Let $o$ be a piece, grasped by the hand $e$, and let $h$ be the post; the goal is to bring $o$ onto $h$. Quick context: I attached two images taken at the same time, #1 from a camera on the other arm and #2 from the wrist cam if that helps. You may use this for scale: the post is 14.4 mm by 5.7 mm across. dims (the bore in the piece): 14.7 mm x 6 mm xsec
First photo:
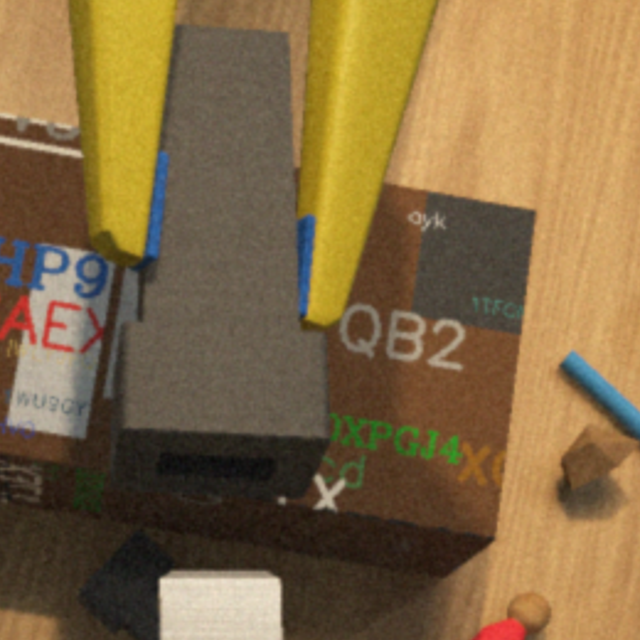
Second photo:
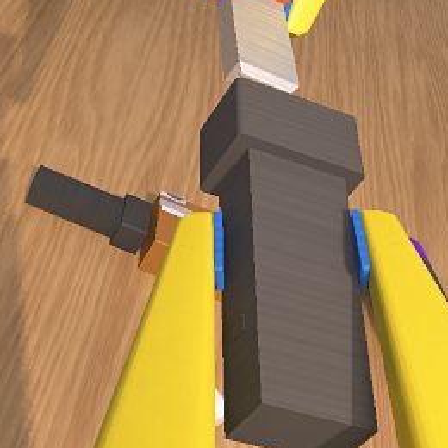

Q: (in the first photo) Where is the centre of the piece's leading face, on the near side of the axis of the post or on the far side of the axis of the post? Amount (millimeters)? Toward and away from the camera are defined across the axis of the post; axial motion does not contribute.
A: near side, 2.5 mm
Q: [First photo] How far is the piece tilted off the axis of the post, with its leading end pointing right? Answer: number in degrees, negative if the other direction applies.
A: -1
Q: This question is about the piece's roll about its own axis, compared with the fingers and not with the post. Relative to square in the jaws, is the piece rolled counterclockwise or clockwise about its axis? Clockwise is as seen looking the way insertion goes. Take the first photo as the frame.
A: clockwise
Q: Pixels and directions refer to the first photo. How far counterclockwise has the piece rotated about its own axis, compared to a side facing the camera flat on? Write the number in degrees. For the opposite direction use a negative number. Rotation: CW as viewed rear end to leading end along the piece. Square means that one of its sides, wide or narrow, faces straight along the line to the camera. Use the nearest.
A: 8
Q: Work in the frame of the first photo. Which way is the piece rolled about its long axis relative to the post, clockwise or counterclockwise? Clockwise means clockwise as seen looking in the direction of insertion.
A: counterclockwise
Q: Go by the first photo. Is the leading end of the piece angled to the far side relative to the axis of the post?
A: no
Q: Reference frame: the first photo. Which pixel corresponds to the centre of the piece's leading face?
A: (216,466)
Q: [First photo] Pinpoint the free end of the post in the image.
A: (218,575)
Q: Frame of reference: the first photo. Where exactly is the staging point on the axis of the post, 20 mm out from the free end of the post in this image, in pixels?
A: (215,424)
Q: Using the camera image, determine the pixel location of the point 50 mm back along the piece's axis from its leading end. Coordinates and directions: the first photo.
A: (214,132)
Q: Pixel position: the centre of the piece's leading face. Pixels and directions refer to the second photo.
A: (277,124)
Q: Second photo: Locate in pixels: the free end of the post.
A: (262,87)
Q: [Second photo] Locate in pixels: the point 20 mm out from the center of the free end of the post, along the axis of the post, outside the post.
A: (273,157)
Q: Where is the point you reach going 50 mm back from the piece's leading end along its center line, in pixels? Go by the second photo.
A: (295,358)
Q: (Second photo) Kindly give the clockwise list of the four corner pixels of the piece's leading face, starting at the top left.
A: (237,73), (357,116), (313,170), (197,131)
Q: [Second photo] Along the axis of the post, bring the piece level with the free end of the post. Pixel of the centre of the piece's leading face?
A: (270,79)
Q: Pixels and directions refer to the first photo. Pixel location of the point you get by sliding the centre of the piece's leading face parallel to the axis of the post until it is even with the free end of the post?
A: (218,568)
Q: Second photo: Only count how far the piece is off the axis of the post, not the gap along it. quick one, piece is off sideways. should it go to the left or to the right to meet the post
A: to the left
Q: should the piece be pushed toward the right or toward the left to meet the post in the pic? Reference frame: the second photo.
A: toward the left
